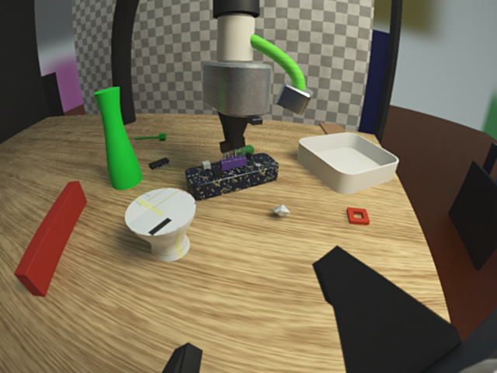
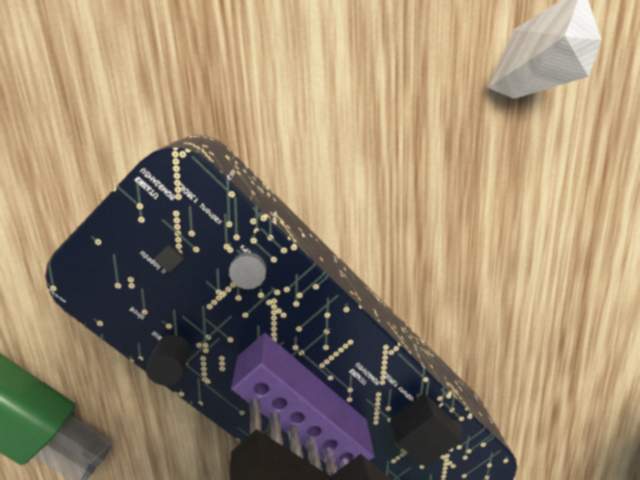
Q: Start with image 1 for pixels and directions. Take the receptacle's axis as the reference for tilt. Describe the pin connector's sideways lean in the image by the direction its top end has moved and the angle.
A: Left, 4°

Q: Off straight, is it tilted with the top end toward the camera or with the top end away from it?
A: Top toward

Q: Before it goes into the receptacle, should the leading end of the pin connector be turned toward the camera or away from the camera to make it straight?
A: toward

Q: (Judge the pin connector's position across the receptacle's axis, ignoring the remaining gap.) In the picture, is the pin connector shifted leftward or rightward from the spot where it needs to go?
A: It's shifted rightward.

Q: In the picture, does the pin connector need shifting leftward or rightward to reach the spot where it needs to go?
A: It needs shifting leftward.

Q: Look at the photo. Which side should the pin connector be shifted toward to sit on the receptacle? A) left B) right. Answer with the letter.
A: A
